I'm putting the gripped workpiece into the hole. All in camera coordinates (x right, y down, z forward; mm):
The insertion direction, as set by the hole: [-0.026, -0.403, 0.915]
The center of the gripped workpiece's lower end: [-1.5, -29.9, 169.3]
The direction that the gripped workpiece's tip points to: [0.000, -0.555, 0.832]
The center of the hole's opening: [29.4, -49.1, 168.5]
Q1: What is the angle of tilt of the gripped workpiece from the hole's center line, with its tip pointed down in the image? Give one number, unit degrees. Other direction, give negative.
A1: -10
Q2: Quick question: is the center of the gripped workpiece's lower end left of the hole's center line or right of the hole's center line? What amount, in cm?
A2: Left, 3.1 cm
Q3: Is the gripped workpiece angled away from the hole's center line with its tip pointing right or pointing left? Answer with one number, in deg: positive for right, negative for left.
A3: 1
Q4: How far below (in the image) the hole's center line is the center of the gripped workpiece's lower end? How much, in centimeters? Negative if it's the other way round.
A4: 1.8
